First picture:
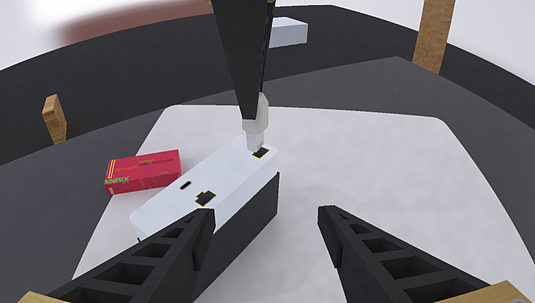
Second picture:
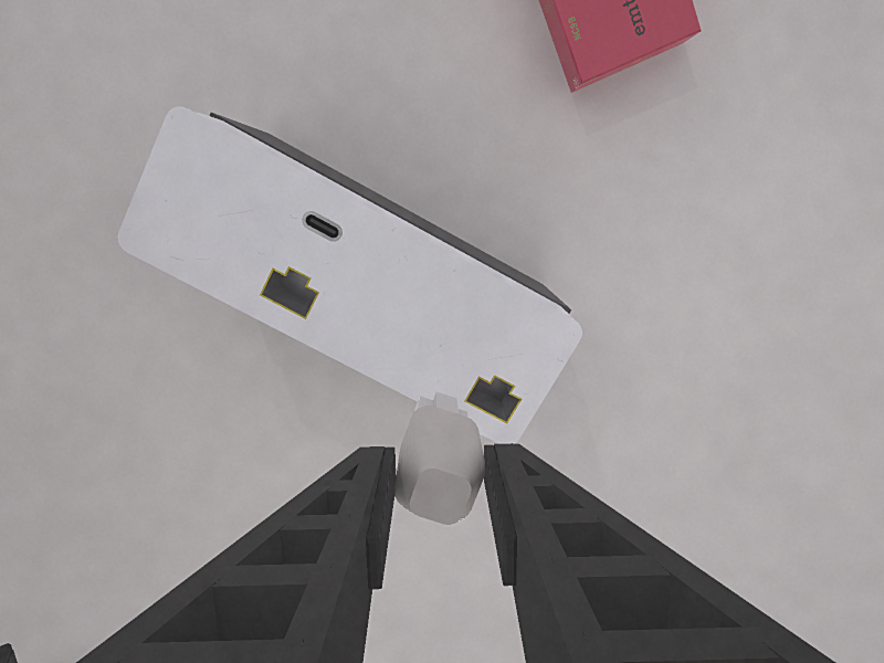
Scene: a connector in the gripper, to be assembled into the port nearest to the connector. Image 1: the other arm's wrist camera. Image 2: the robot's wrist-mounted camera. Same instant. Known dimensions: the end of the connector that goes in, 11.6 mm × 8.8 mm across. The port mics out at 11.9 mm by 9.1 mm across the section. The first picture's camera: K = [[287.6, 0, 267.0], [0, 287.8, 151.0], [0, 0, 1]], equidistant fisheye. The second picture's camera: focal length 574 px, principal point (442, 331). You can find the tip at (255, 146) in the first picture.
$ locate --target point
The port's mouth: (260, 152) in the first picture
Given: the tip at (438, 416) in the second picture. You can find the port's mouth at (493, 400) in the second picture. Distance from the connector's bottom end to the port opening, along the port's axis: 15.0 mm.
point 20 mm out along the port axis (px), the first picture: (260, 129)
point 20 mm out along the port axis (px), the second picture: (499, 430)
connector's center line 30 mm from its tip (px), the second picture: (439, 474)
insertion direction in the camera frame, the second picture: [0.01, -0.22, 0.97]
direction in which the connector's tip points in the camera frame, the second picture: [-0.01, -0.21, 0.98]
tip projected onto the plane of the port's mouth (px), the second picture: (439, 394)
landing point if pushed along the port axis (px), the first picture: (255, 164)
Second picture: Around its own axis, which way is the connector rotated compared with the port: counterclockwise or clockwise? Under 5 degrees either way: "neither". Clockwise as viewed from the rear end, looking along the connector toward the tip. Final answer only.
counterclockwise
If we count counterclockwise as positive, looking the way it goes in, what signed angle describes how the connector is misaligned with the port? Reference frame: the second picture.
9°
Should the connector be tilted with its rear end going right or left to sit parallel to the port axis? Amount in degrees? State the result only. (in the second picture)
left, 1 degree
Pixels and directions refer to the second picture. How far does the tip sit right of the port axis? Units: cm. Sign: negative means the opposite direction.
-1.35
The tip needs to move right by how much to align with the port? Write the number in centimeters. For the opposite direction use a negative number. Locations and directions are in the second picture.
1.35
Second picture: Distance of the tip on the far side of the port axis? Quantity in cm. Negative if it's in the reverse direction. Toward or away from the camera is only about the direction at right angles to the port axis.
-0.27
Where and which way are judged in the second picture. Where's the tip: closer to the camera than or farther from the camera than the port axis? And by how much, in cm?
closer, 0.27 cm
